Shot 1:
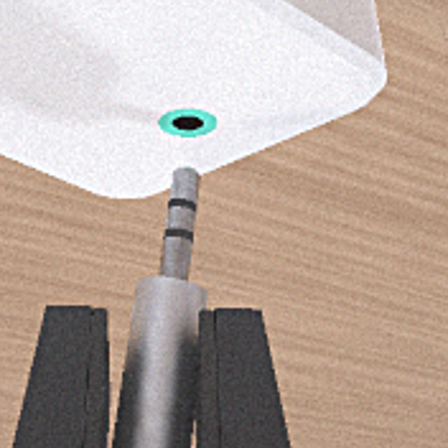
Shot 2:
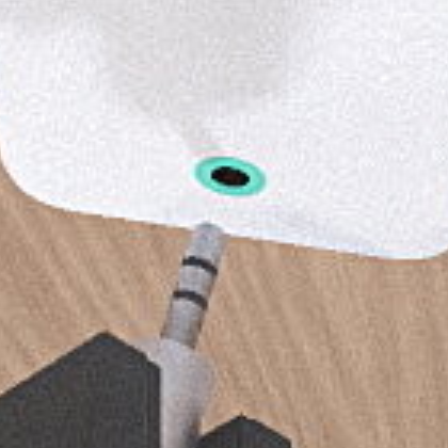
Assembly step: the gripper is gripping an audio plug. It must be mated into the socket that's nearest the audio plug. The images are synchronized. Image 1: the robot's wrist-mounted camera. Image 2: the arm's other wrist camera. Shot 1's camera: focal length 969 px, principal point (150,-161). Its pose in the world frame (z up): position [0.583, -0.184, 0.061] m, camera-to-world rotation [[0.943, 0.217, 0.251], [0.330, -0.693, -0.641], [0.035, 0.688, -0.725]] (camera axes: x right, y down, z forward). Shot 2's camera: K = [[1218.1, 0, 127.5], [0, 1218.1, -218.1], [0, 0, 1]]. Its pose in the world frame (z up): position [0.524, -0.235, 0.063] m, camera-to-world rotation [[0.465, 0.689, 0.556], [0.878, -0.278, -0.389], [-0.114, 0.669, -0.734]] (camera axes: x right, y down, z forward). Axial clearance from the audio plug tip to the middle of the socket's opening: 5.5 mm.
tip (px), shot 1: (187,170)
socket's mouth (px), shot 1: (187,122)
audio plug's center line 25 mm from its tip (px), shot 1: (157,396)
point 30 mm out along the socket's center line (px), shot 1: (191,387)
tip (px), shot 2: (211,229)
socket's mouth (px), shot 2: (230,176)
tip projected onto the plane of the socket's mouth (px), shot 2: (218,180)
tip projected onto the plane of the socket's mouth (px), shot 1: (186,129)

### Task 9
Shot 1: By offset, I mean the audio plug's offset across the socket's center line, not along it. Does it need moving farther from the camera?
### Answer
No.

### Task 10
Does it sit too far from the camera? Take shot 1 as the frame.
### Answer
Yes.

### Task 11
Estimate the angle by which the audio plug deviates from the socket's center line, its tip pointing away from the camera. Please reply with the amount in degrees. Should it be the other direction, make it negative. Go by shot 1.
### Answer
-2

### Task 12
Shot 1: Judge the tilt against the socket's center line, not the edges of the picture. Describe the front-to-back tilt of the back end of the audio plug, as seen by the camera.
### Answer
Leaning away from the camera

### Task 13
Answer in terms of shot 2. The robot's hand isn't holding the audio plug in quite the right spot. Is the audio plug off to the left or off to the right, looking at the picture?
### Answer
It's off to the left.

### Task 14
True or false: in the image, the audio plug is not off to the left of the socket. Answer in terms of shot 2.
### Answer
False
